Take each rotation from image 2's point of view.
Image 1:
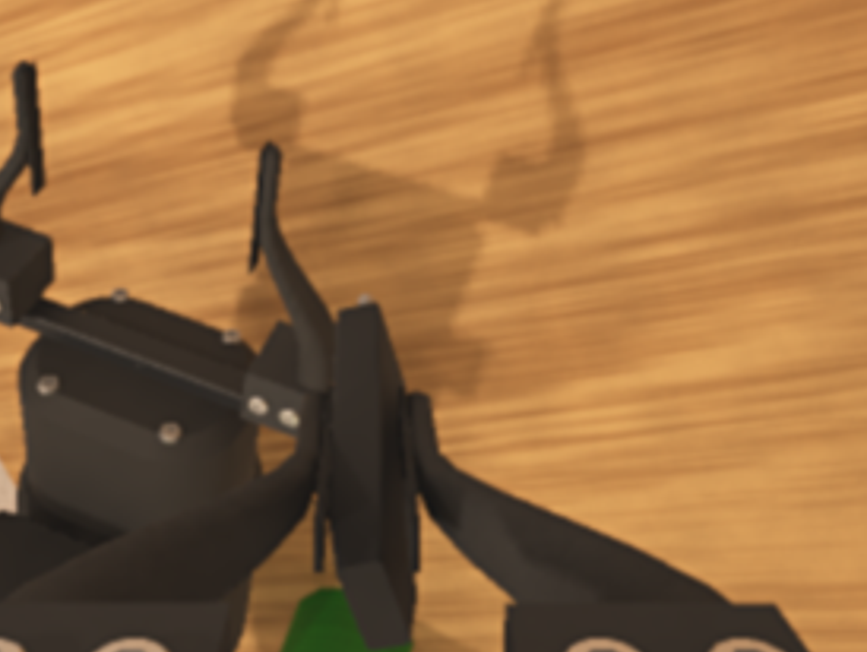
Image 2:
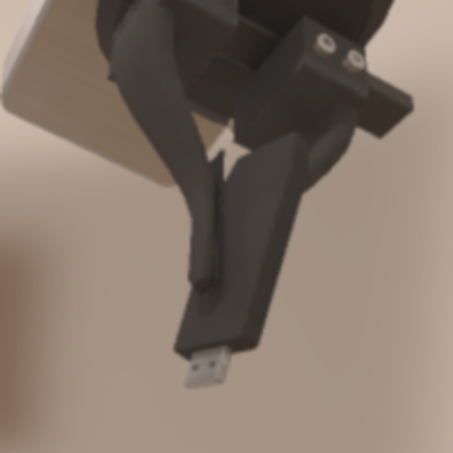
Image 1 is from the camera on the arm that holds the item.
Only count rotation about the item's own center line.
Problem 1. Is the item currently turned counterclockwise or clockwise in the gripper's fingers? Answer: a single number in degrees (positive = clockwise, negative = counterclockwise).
15

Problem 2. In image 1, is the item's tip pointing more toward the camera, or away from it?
Away

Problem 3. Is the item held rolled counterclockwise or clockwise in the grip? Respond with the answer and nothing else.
Clockwise
